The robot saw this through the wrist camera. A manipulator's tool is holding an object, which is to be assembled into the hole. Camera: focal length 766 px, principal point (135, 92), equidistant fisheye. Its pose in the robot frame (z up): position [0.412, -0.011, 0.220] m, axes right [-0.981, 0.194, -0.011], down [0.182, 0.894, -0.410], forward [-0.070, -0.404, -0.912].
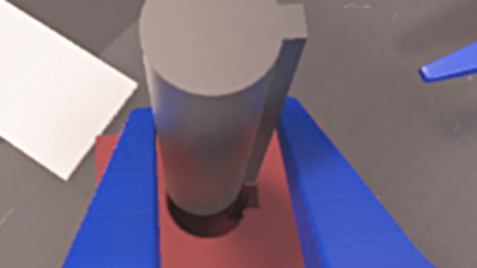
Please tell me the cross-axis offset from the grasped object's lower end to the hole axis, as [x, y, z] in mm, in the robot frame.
[-0.8, 3.2, 0.0]

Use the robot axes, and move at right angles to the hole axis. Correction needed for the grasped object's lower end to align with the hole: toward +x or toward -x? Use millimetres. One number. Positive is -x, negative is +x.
0.8

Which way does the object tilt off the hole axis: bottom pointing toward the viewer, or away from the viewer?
away

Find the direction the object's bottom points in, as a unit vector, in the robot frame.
[-0.08, -0.08, -0.99]

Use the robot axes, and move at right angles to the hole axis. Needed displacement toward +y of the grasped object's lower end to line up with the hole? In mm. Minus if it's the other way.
3.2

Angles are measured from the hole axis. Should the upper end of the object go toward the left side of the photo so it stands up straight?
No

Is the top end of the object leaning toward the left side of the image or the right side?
Left side

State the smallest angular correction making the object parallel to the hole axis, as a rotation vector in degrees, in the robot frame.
[5, -5, 0]

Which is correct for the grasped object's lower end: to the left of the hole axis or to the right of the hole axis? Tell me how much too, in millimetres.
left, 2.1 mm

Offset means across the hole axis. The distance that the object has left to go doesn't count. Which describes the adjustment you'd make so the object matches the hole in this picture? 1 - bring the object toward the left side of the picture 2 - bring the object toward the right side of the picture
2
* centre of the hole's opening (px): (206, 198)
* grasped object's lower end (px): (203, 176)
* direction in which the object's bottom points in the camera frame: [0.07, 0.32, 0.94]
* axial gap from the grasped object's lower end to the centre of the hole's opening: 8.4 mm
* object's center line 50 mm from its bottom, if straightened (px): (223, 89)
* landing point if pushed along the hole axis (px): (200, 187)
